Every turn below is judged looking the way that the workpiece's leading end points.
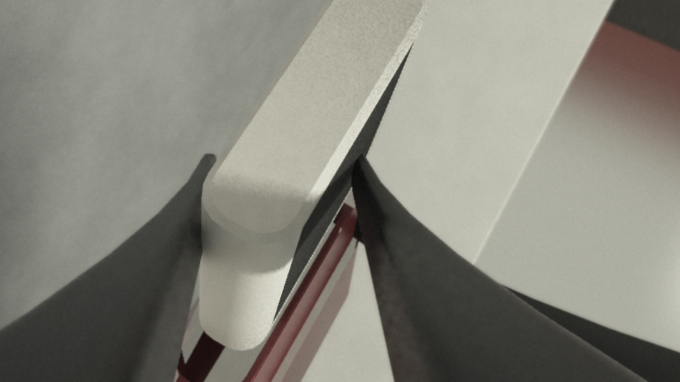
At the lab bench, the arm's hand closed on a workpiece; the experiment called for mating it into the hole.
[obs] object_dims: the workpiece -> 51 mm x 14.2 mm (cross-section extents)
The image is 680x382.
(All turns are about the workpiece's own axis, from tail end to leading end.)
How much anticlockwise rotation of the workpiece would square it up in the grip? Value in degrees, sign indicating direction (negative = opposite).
+29
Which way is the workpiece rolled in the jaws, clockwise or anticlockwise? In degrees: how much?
29° clockwise
